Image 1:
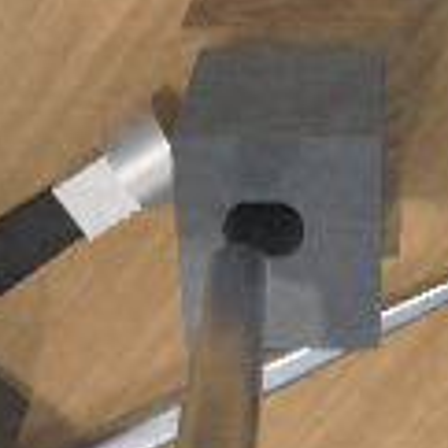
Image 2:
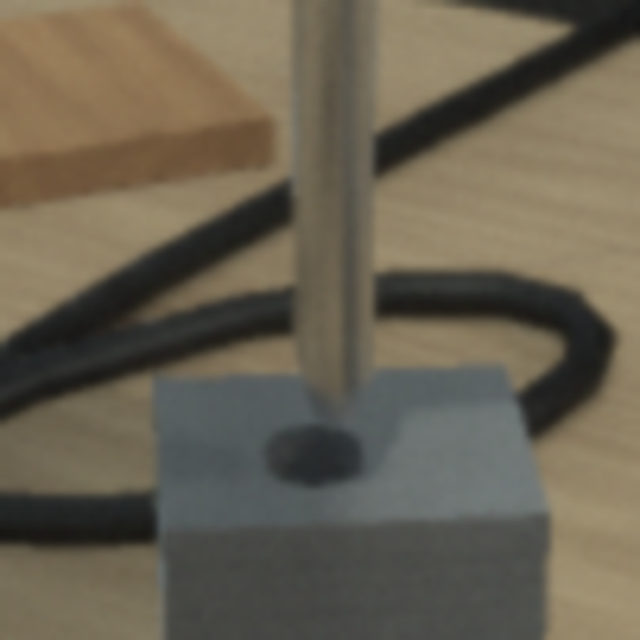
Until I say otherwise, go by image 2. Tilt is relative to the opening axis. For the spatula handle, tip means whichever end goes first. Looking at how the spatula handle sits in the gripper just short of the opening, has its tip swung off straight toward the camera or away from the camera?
Its tip has swung 2° toward the camera.
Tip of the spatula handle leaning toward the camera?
Yes
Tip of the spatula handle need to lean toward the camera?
No
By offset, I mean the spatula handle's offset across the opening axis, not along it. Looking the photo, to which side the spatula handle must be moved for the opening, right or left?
Left
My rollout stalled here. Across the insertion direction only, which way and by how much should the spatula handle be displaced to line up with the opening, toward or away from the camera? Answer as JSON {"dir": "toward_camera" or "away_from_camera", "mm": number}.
{"dir": "away_from_camera", "mm": 2.6}
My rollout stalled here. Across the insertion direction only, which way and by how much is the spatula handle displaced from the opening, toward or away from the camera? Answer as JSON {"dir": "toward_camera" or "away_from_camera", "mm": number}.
{"dir": "toward_camera", "mm": 2.6}
